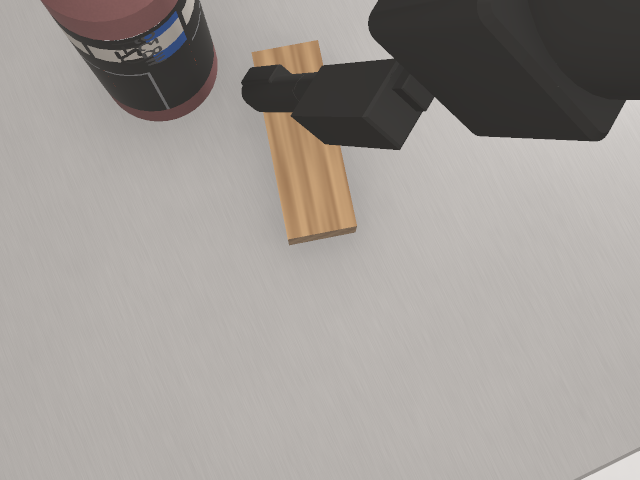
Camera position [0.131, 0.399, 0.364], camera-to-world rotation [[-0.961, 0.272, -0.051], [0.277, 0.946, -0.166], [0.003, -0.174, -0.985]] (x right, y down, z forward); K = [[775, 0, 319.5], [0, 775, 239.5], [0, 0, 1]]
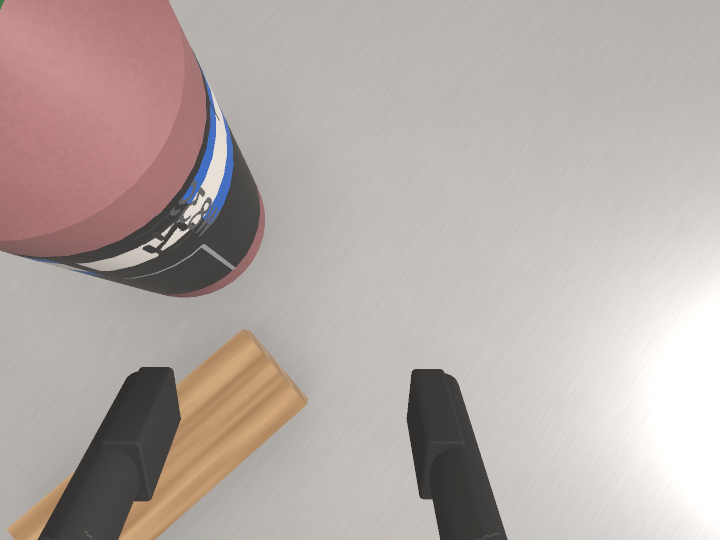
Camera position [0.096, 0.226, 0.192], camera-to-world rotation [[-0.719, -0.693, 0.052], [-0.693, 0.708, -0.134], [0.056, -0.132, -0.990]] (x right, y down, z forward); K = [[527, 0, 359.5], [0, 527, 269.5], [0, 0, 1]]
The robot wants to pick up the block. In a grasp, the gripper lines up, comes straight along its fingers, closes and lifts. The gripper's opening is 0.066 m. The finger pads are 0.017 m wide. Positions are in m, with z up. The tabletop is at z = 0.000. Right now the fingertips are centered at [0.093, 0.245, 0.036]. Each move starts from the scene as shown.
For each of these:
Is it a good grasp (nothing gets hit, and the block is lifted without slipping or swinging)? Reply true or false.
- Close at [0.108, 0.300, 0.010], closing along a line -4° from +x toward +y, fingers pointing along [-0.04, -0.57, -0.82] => true
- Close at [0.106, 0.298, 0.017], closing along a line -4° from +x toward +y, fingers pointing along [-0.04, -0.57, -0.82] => true
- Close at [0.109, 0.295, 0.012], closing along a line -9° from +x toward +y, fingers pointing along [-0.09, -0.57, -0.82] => true
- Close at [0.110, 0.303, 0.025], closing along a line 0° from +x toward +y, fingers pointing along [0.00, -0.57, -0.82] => false
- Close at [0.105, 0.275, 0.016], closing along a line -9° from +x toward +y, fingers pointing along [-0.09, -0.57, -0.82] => true
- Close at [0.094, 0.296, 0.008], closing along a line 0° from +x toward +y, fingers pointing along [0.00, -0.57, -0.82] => true
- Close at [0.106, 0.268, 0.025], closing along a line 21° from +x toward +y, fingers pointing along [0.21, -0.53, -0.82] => false
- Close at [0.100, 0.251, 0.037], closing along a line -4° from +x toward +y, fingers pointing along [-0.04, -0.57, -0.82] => false
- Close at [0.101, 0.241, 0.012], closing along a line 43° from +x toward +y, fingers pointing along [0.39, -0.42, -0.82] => false
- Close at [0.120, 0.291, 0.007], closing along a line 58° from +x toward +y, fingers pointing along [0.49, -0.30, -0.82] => false
